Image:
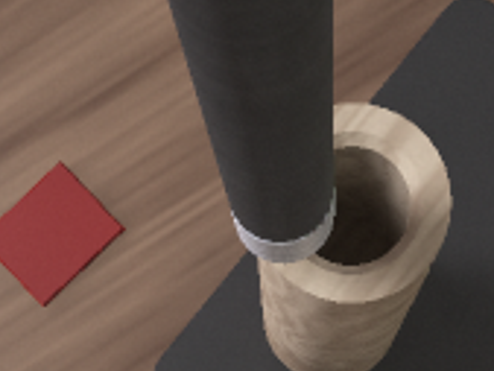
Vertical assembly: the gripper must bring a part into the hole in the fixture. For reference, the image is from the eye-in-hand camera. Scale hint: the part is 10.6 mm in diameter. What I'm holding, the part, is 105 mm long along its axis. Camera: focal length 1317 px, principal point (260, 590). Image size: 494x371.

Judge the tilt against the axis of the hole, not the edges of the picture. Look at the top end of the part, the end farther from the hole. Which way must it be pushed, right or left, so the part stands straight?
Right

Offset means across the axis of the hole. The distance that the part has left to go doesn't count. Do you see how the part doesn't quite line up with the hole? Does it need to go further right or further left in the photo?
It needs to go further right.

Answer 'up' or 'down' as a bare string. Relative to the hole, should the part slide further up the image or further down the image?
up

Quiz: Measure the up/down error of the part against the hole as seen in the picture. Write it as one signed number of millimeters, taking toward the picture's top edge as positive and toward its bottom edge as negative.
-3 mm
